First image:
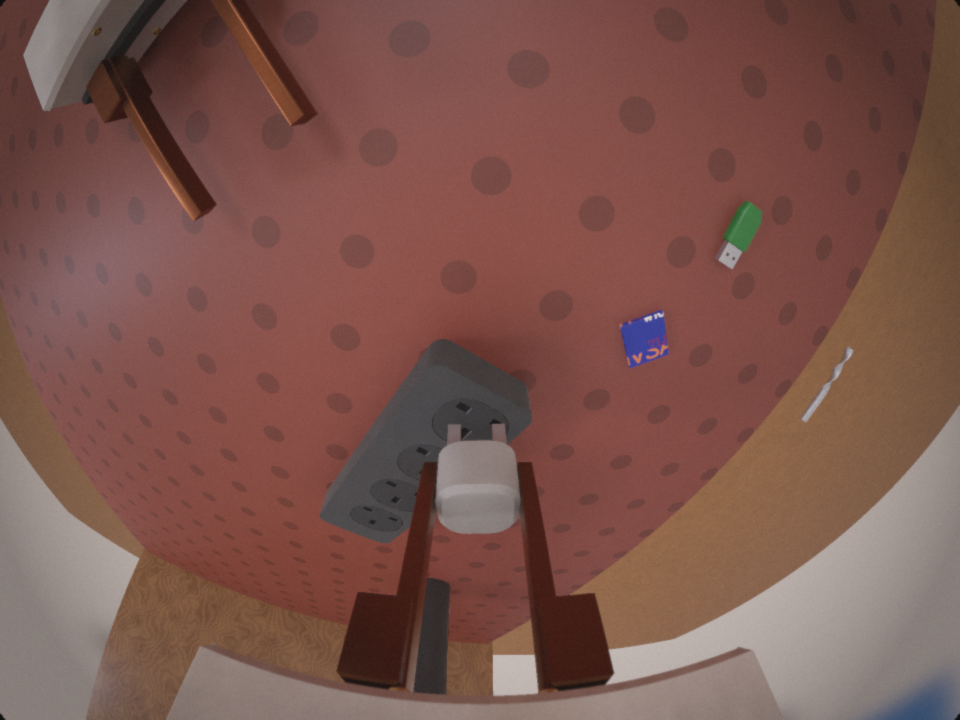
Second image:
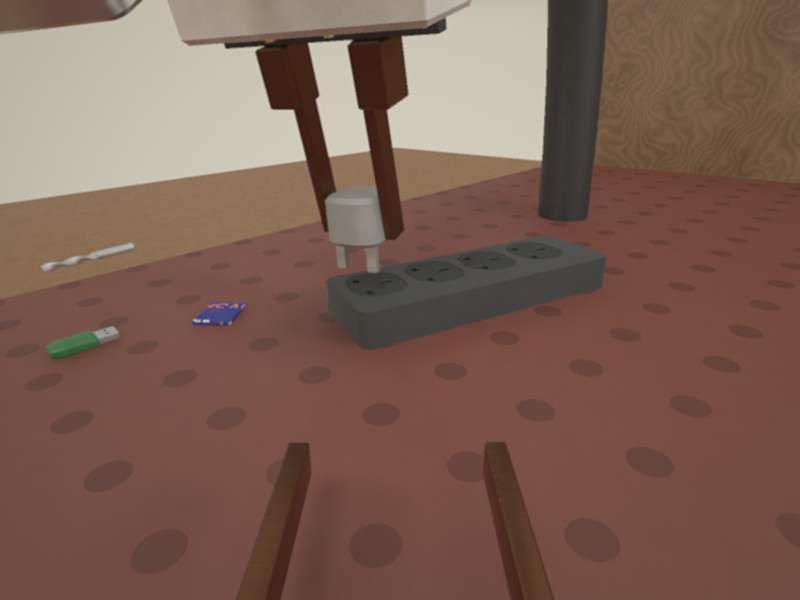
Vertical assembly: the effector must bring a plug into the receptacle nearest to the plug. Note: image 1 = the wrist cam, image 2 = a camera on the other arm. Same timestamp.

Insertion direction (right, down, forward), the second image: [0.02, 0.92, 0.40]

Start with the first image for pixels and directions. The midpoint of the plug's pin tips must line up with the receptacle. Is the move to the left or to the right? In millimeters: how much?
Left, 4 mm

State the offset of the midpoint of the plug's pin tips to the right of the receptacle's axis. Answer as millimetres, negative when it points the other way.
4
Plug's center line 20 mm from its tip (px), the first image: (477, 468)

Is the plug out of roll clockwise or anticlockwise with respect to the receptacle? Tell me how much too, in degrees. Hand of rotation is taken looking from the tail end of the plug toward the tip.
Anticlockwise, 35°
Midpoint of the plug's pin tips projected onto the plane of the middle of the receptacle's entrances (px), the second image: (367, 285)
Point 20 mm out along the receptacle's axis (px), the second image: (374, 254)
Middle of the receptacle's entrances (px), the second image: (375, 283)
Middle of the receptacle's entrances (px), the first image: (470, 426)
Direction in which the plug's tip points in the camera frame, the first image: [-0.02, -0.56, 0.83]
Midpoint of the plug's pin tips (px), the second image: (366, 264)
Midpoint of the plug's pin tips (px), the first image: (476, 439)
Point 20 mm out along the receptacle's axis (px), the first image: (469, 453)
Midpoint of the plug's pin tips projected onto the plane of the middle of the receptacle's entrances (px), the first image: (476, 420)

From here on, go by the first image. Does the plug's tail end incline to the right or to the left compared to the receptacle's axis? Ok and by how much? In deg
Right, 1°

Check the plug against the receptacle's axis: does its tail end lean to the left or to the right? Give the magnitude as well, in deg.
Right, 1°

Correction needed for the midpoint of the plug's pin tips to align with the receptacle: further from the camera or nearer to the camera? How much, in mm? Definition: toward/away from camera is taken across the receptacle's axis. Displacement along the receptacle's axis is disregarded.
Further, 5 mm

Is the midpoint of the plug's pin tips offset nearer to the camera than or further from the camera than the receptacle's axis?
Nearer
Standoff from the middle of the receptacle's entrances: 14 mm

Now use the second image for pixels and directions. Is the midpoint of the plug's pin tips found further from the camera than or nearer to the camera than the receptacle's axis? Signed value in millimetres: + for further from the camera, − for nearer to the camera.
-2

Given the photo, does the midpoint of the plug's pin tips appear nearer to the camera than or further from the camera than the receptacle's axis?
Nearer
